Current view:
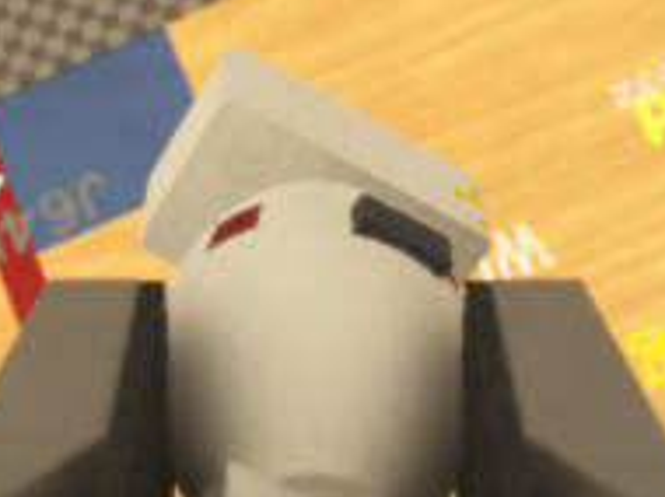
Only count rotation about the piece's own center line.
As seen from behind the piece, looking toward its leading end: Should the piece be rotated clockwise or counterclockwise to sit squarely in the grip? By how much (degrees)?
31 degrees counterclockwise
